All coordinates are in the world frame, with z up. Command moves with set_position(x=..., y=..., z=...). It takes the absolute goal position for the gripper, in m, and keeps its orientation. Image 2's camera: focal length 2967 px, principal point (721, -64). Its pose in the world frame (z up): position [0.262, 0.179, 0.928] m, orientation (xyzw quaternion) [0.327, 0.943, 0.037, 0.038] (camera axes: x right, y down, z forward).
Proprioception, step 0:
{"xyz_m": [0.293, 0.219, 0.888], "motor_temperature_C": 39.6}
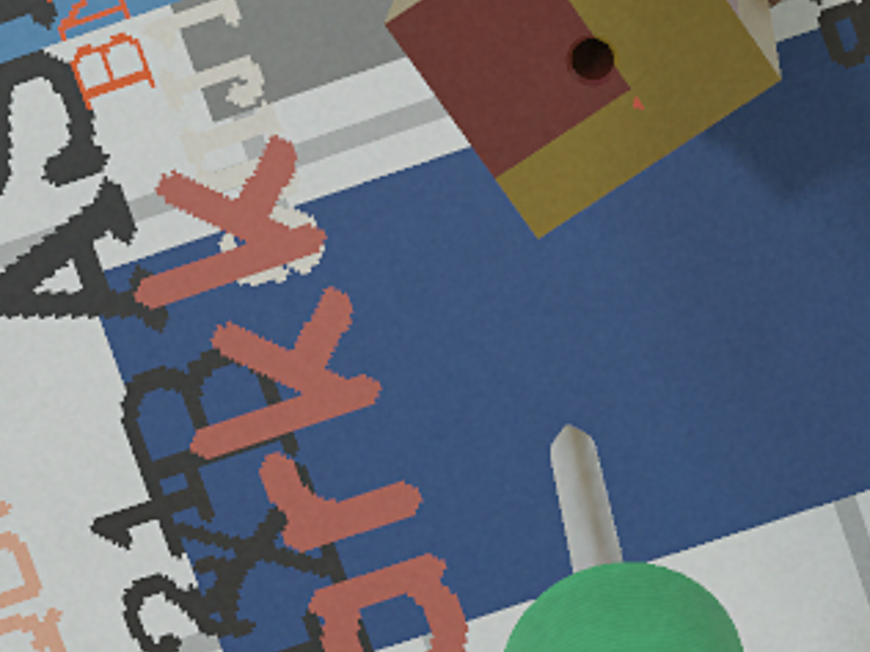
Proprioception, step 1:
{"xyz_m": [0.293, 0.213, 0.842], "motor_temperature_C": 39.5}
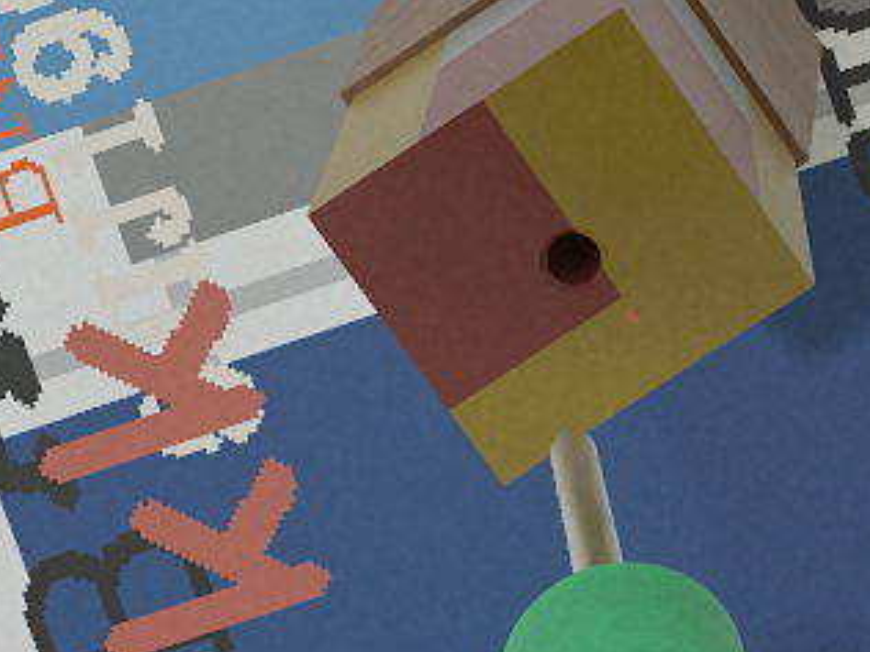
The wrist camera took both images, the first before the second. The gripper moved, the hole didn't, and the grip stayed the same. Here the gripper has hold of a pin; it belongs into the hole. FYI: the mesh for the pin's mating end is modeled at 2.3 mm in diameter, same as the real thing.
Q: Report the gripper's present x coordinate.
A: 0.293
